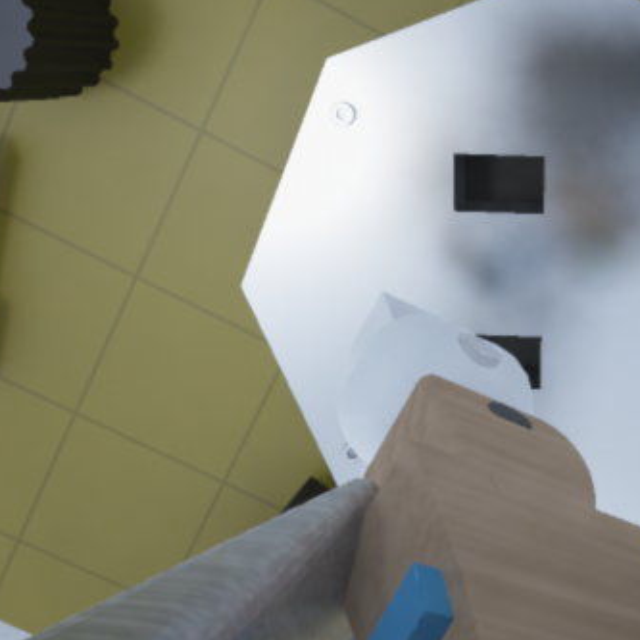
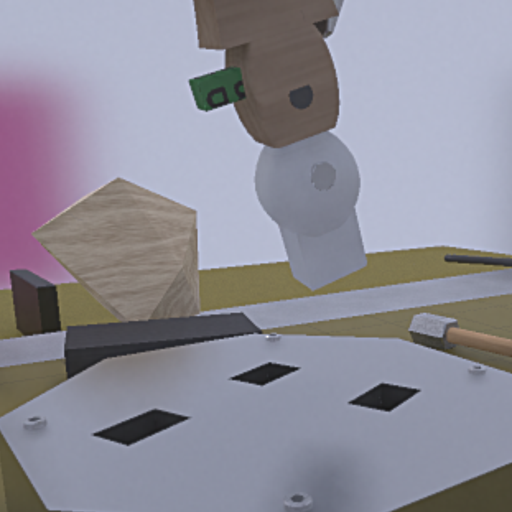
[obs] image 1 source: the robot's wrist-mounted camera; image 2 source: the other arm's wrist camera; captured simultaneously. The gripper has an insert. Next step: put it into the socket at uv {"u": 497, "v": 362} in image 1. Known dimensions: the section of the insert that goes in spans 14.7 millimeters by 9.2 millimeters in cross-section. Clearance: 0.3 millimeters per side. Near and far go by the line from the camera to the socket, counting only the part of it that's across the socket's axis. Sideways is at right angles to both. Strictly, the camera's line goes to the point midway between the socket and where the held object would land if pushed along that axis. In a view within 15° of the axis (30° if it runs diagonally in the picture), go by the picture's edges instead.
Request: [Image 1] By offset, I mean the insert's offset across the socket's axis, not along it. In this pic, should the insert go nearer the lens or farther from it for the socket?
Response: Farther
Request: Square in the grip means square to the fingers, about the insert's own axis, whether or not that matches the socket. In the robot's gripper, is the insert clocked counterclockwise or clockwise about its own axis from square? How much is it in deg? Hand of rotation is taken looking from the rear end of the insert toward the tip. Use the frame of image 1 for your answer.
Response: clockwise, 31°
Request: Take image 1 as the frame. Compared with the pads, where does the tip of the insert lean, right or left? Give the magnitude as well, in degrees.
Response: left, 27°
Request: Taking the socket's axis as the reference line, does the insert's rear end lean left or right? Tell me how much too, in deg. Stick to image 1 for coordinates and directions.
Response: right, 20°
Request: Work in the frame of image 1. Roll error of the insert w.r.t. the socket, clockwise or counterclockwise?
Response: clockwise
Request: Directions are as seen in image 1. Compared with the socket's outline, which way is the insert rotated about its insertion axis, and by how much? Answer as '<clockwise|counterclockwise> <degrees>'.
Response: clockwise 30
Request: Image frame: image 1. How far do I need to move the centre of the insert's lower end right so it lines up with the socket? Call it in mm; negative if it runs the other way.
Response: 13.7
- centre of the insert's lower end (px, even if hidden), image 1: [412, 338]
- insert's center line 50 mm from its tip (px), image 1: [494, 539]
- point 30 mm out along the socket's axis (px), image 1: [469, 440]
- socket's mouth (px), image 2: [265, 373]
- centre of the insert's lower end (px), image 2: [330, 272]
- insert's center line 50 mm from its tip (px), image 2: [271, 41]
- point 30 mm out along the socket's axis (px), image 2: [261, 245]
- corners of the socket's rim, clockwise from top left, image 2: [227, 378], [269, 362], [302, 368], [262, 386]
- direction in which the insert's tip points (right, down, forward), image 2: [0.20, 0.83, 0.51]
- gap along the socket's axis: 23.6 mm
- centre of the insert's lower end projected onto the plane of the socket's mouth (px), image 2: [331, 370]
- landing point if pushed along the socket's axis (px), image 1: [444, 293]
